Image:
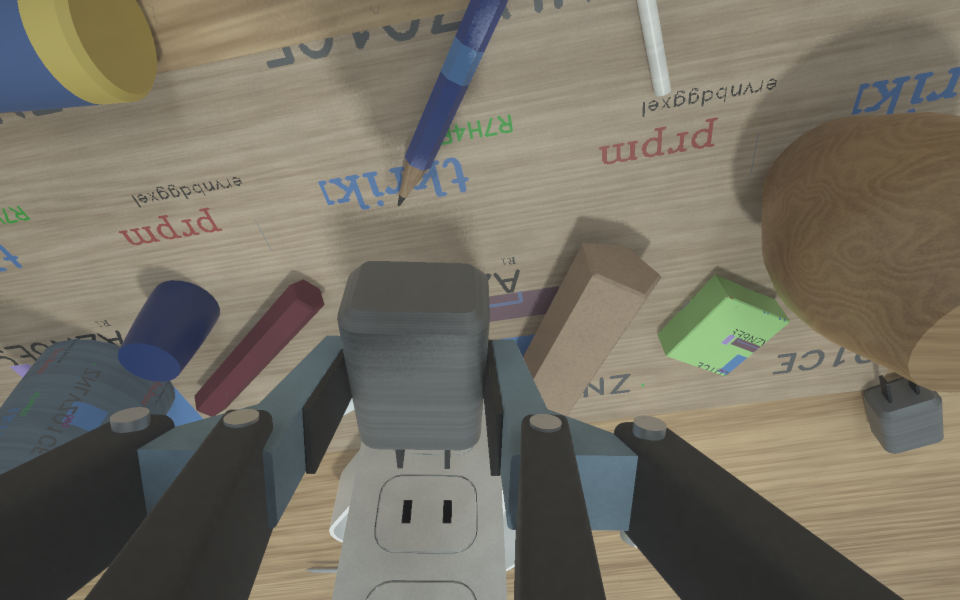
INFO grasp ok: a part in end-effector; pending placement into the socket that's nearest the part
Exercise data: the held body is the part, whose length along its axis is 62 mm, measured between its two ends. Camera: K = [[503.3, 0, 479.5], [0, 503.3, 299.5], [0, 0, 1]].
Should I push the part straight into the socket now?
Yes. It's lined up and straight, so push it straight in.
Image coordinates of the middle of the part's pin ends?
x=424, y=458
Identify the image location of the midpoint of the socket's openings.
x=427, y=511
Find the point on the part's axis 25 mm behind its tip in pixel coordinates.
x=421, y=402
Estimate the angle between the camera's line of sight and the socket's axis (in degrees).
26
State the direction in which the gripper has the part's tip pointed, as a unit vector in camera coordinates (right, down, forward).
[-0.05, 0.75, 0.66]
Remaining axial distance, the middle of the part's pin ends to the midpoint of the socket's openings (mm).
30 mm
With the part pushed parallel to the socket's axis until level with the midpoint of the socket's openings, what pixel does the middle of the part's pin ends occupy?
x=426, y=510
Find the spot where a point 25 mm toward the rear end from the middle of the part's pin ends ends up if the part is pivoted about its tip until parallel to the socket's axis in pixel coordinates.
x=421, y=402
